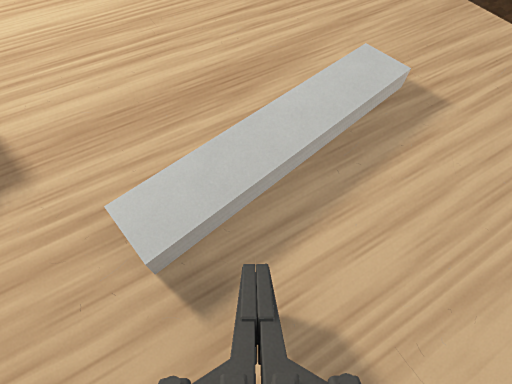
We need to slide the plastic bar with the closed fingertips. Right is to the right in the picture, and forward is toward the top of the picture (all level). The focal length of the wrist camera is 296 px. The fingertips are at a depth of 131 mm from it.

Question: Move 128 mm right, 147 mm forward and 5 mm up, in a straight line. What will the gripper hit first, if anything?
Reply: Nothing

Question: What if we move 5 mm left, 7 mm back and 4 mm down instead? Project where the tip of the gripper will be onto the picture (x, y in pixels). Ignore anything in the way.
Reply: (244, 302)

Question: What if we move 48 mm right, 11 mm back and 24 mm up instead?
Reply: (390, 296)
